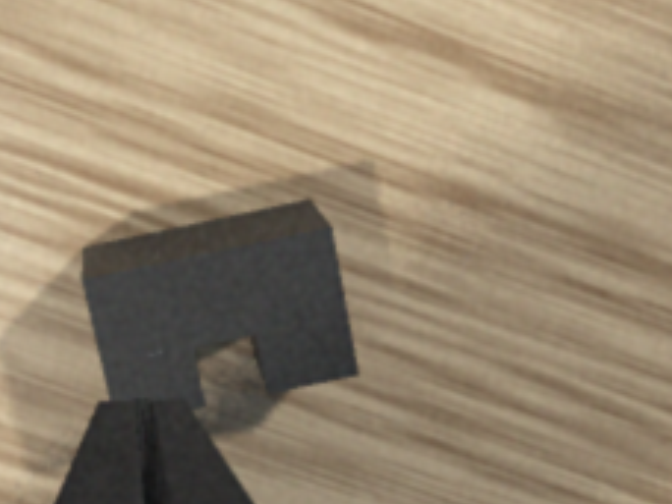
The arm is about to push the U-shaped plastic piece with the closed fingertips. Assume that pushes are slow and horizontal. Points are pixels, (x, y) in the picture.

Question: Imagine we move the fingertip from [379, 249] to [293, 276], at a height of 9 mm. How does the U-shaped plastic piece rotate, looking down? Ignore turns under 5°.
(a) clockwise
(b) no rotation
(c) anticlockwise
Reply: b
